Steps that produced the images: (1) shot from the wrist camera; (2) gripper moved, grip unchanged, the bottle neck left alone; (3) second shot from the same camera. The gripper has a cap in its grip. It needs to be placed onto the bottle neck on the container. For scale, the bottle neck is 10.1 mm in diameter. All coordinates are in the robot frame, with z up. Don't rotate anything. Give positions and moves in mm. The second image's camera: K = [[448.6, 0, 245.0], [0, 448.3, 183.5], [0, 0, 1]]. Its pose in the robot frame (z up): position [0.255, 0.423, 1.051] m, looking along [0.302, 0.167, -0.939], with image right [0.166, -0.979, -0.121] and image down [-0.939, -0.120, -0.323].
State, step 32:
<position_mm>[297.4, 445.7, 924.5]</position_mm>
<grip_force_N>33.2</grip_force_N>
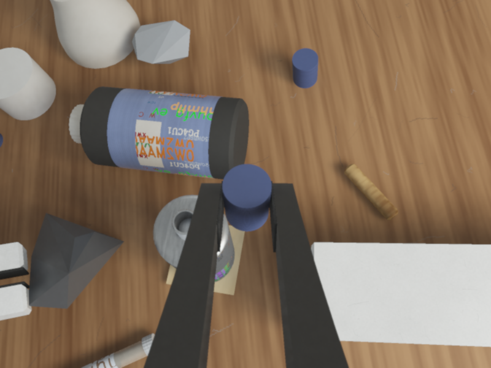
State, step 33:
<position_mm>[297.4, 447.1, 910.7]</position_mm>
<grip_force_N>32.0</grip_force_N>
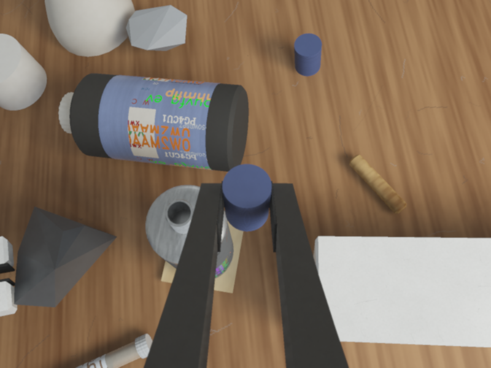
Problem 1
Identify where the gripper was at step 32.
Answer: [297.4, 445.7, 924.5]
